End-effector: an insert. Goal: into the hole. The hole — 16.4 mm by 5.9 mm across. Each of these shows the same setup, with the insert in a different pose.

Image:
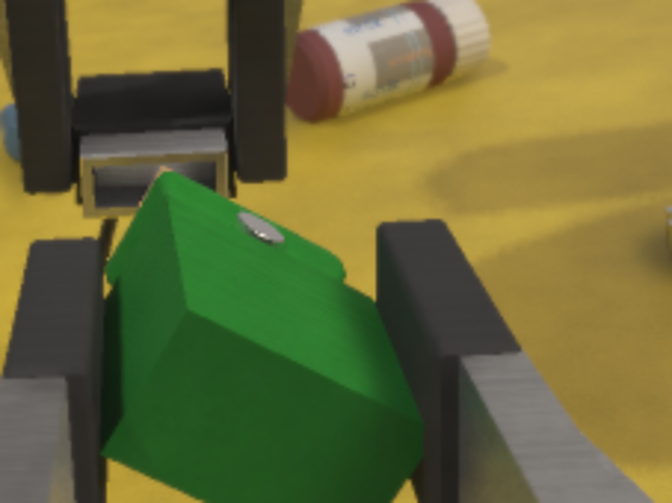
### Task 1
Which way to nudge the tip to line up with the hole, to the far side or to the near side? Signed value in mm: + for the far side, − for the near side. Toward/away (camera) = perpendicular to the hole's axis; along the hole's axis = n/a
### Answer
5.3

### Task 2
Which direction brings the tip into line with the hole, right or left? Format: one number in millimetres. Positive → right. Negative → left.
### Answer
-6.5

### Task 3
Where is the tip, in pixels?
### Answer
(210,215)

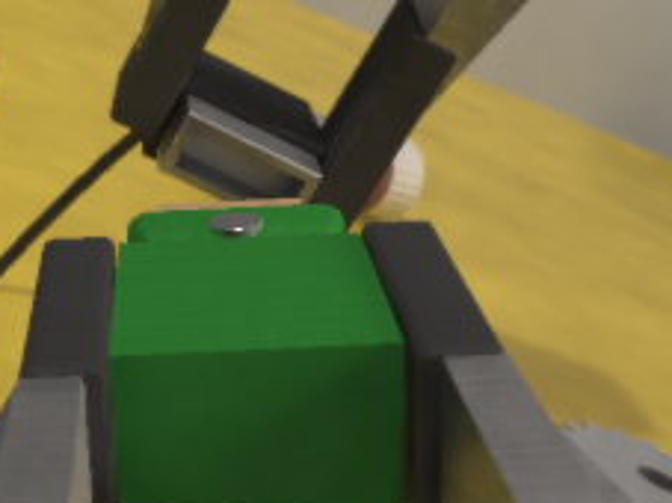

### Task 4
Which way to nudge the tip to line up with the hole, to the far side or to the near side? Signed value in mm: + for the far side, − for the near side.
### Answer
2.0

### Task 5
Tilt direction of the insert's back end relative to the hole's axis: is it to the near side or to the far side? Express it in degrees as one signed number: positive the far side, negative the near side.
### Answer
-1

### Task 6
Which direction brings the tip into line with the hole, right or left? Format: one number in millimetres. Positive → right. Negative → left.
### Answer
2.3

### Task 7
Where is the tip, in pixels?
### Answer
(229,223)

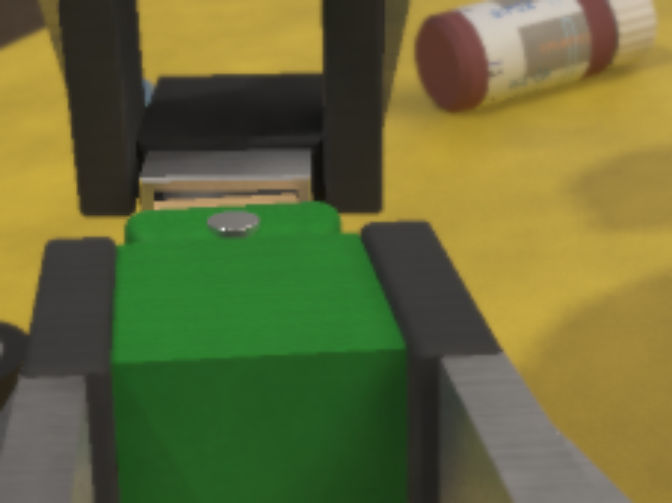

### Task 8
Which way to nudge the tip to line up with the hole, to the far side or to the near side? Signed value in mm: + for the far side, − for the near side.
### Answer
-0.1

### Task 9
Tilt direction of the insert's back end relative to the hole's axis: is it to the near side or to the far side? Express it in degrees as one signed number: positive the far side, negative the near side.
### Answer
-4

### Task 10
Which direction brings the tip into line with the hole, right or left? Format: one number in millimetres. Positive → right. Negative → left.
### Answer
0.0

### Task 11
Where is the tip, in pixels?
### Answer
(225,219)

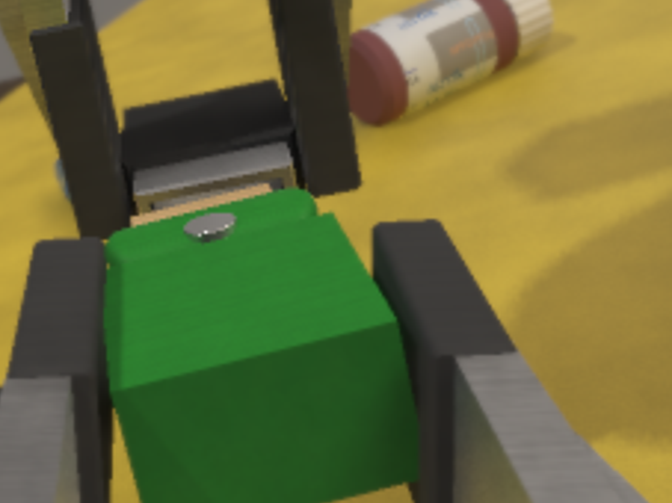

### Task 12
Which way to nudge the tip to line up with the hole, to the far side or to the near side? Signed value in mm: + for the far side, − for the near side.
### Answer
3.0

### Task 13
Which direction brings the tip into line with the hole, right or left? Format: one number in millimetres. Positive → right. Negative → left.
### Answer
2.0

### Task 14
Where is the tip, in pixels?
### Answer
(204,221)

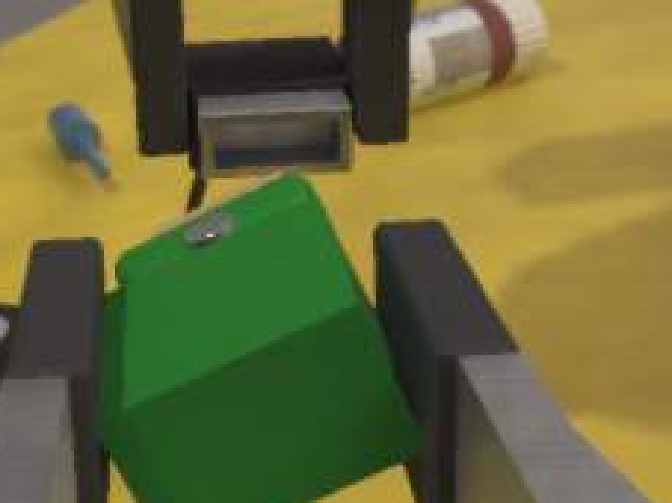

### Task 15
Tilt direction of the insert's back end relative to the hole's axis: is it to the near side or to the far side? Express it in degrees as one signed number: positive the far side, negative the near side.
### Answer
0

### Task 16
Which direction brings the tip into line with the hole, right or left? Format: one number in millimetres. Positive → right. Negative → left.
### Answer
8.1

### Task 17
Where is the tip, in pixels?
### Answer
(225,219)

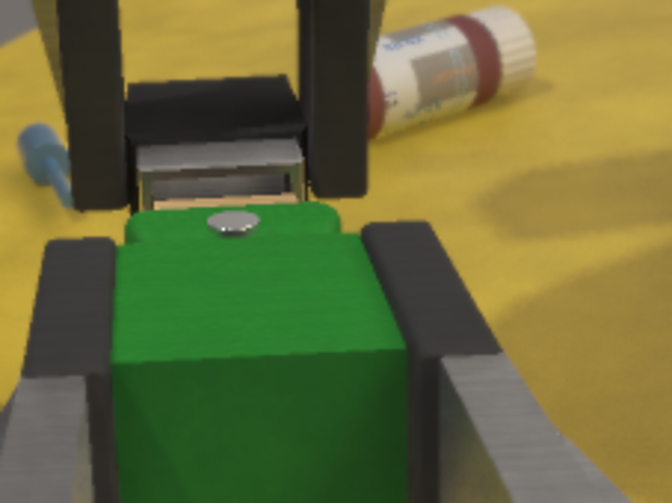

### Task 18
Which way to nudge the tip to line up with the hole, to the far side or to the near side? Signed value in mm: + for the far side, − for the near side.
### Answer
0.0

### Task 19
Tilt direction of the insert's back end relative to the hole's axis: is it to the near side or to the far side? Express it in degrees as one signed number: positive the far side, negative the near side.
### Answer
0

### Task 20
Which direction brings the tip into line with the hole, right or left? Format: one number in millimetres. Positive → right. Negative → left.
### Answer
0.0

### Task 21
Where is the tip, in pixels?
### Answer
(225,219)
